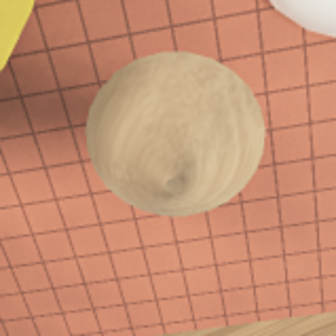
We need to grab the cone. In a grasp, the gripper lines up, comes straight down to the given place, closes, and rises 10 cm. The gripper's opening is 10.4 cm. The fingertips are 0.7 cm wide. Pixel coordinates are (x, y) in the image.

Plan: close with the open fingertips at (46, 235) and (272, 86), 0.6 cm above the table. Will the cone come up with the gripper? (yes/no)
no
